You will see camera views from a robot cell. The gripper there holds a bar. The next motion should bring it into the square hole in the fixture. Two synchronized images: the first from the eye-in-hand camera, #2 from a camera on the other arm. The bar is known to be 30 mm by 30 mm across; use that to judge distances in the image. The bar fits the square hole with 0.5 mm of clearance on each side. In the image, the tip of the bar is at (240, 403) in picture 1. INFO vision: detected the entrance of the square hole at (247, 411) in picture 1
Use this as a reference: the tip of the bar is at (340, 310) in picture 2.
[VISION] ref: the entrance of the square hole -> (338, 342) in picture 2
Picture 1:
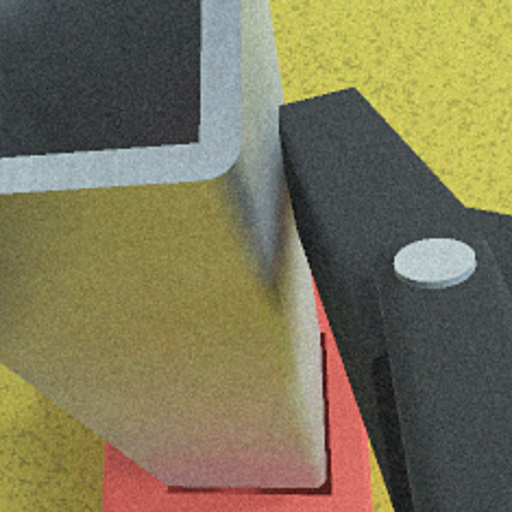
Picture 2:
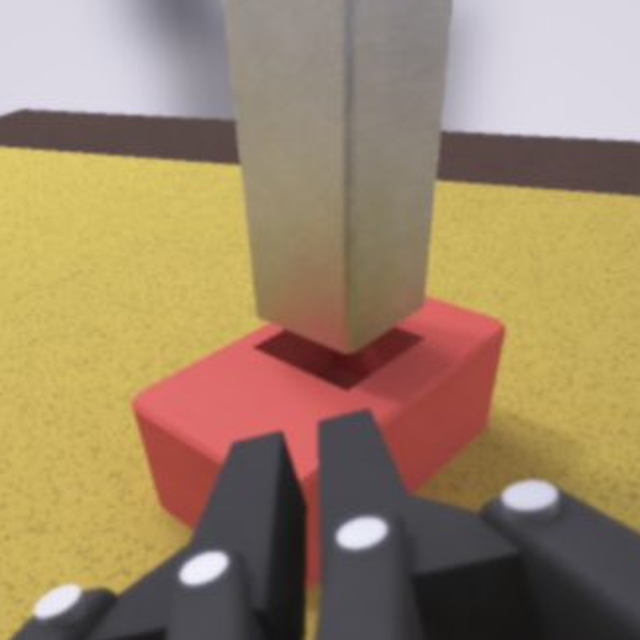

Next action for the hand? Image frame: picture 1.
It's lined up and straight, so guide it straight in.

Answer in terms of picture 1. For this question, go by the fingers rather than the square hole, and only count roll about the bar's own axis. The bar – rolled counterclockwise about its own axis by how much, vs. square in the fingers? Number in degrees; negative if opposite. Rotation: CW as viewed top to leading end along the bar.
-12

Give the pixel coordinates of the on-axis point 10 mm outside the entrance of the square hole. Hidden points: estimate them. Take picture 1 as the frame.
(241, 399)

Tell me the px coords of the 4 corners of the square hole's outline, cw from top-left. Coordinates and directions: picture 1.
(171, 336), (325, 332), (332, 495), (167, 492)

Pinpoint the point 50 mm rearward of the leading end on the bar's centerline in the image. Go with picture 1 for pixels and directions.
(195, 321)

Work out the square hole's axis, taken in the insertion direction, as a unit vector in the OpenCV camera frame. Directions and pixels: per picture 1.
[0.24, 0.40, 0.89]

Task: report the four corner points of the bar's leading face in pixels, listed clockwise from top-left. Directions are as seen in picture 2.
(252, 315), (333, 273), (428, 305), (349, 355)

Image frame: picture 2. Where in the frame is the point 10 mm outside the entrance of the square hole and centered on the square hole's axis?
(338, 305)

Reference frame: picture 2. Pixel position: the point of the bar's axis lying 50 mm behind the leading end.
(338, 60)

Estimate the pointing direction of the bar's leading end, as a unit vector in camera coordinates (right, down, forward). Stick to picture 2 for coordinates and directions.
[0.04, 0.75, 0.67]

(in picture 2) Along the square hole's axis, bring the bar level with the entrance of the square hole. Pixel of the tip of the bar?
(340, 342)

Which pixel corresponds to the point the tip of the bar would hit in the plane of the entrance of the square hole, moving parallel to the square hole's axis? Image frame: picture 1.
(246, 413)

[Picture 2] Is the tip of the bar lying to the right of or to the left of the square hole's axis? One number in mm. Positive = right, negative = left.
0.4
